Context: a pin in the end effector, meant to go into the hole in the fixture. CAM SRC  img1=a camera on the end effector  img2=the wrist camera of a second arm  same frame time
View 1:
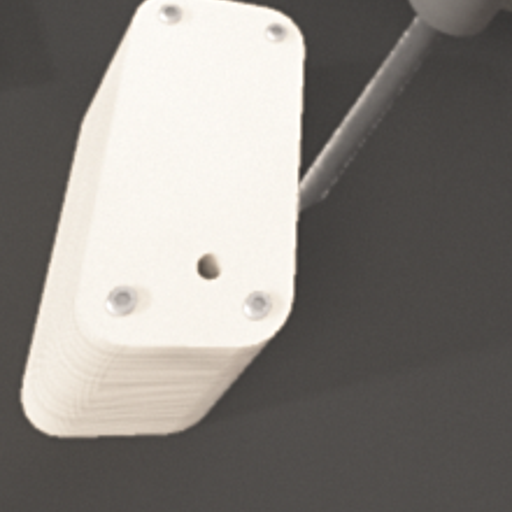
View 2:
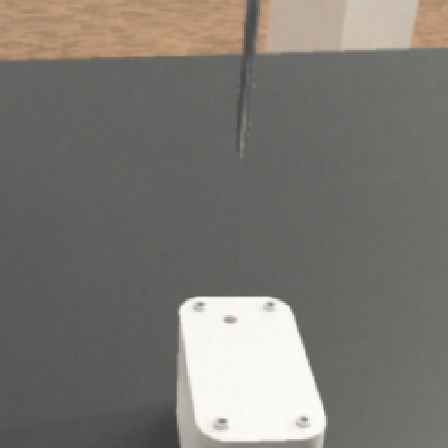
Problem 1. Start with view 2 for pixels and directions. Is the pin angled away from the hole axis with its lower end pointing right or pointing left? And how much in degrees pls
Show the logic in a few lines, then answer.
Lower end at (240, 157)
30 mm back along its center line: (250, 29)
If it were straight, that would be at (249, 28)
The difference has a component of 1.6 px right
At about 4.52 px/mm, that's 1.6 / 4.52 = 0.4 mm
Its rear end leans asin(0.4 / 30) = 1° that way, so its lower end points left
So: 1° left

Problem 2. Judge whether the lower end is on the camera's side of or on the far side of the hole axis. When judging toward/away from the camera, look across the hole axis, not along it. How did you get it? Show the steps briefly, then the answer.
View 2: lower end at (240, 157), hole at (230, 319)
View 1: lower end at (296, 211), hole at (210, 266)
Let g be the gap along the axis, d the offset away from view 2's camera, and s the offset to the right in view 2
s ≈ -0.5 mm
In view 2 it looks 39.3 mm out along the axis: 0.84 g + 0.54 d = 39.3
In view 1 it looks 9.4 mm out along the axis: 0.47 g - 0.82 d - 0.32 s = 9.4
Solving: g = 39.5 mm, d = 11.4 mm
So: far side

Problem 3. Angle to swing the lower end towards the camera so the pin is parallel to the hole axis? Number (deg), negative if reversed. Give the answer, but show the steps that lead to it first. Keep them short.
Lower end at (240, 157)
30 mm back along its center line: (250, 29)
If it were straight, that would be at (249, 28)
The difference has a component of 1.3 px towards the camera
At about 1.33 px/mm, that's 1.3 / 1.33 = 1.0 mm
Its rear end leans asin(1.0 / 30) = 2° that way, so its lower end points away from the camera
So: 2
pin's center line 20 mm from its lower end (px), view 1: (364, 117)
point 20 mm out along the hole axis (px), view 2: (235, 251)
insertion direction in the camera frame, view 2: [-0.11, 0.77, 0.63]
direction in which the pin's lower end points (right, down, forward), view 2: [-0.12, 0.75, 0.66]
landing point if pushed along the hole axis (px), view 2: (229, 296)
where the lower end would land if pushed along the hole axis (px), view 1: (191, 347)
